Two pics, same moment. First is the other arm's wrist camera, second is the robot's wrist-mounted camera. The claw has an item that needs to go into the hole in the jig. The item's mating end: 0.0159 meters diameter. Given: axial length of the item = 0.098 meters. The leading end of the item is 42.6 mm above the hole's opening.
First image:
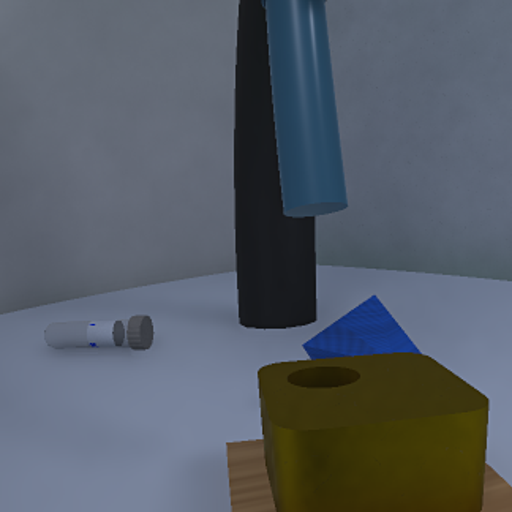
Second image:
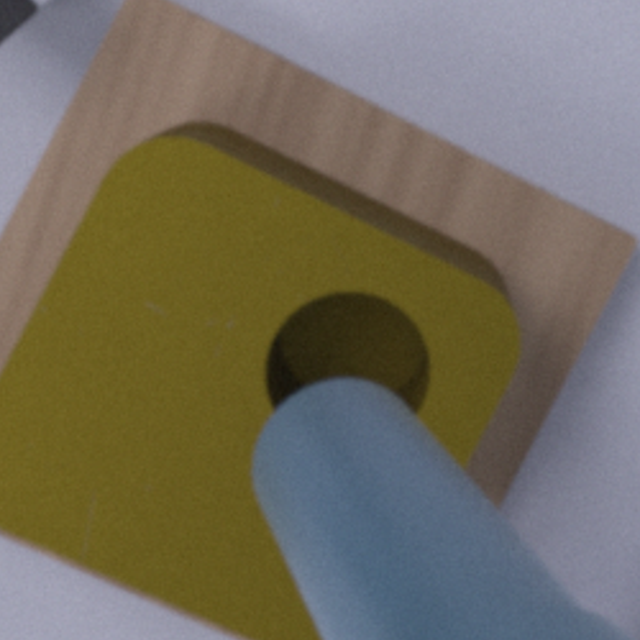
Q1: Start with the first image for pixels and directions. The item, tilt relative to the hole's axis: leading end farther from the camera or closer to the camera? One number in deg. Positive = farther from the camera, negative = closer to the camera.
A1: -11

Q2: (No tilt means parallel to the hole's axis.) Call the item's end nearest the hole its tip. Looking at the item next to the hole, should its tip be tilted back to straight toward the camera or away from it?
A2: Its tip should be tilted back away from the camera.

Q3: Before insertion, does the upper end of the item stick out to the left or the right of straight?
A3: left

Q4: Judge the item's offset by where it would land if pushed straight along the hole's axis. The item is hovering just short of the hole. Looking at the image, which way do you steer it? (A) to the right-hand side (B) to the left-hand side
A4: A

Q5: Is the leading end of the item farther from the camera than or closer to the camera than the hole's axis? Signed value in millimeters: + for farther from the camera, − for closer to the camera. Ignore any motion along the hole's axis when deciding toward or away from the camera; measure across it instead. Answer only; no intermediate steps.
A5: 0
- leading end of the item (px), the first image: [316, 209]
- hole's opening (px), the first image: [323, 376]
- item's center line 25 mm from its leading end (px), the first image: [305, 116]
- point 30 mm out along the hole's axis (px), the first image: [320, 260]
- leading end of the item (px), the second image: [339, 462]
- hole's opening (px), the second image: [348, 372]
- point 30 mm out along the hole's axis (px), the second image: [337, 434]
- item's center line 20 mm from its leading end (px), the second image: [384, 531]
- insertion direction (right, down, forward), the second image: [-0.16, -0.06, 0.98]
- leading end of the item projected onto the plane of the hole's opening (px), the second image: [354, 367]
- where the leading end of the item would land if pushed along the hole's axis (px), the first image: [320, 376]
